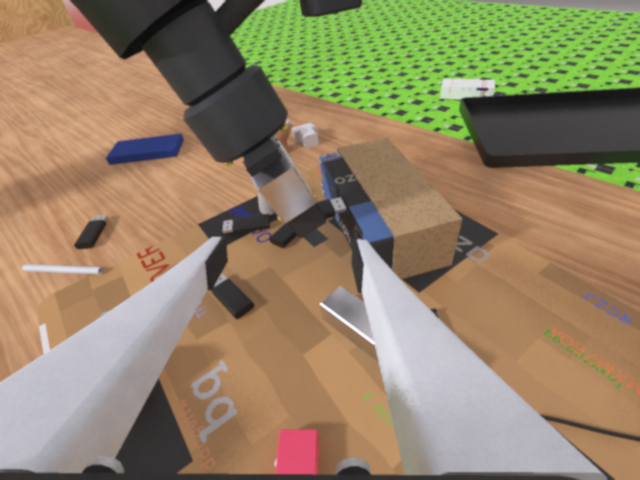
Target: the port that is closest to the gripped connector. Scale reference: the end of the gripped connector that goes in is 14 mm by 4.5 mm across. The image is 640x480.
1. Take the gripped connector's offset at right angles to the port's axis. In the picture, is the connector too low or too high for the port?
It's too high in the picture.
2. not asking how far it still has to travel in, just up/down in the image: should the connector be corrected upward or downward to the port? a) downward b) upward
a
